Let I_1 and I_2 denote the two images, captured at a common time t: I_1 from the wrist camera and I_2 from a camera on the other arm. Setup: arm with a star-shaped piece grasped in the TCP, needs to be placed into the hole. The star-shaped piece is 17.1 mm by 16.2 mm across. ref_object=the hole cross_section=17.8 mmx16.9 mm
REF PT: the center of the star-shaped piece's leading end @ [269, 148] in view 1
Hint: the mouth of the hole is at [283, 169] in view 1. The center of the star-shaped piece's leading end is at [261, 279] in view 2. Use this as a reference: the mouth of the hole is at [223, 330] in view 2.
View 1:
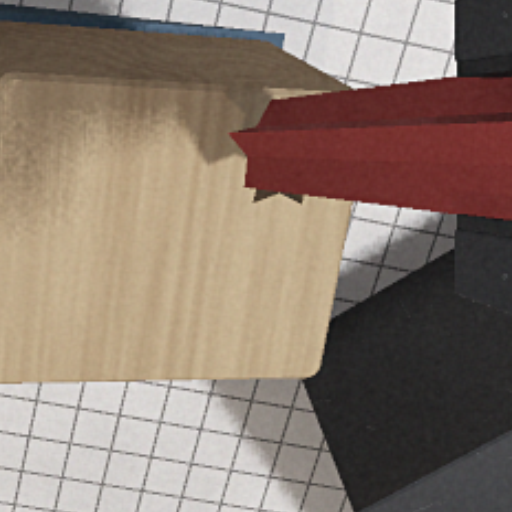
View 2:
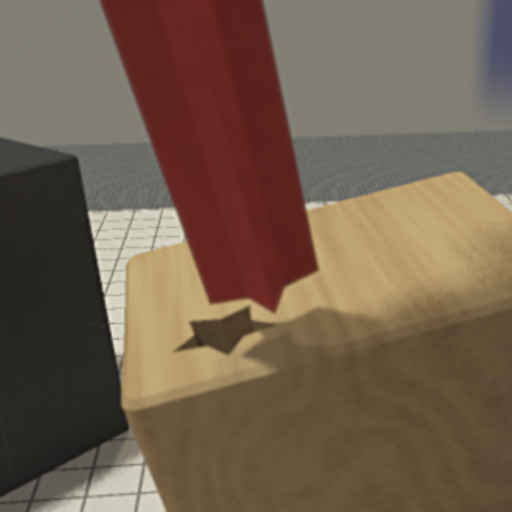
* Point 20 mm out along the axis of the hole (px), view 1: [324, 206]
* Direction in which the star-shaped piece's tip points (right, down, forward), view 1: [-0.24, 0.00, 0.97]
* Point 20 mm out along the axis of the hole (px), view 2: [187, 213]
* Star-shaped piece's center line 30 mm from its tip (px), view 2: [208, 93]
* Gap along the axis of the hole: 9.8 mm
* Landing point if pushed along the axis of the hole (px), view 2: [276, 337]
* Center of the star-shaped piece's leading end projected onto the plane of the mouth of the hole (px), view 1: [251, 132]
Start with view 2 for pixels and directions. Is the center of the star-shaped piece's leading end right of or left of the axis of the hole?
Right
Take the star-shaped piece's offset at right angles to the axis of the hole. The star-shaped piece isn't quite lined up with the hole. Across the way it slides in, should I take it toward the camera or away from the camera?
away
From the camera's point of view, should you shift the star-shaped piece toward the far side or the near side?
The far side
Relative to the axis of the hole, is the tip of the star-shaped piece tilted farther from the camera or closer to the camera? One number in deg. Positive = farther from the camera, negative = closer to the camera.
18
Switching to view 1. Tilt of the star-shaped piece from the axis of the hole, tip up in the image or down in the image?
Down
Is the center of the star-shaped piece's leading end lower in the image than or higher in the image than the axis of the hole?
Higher
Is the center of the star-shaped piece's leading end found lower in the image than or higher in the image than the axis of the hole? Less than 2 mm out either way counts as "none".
Higher
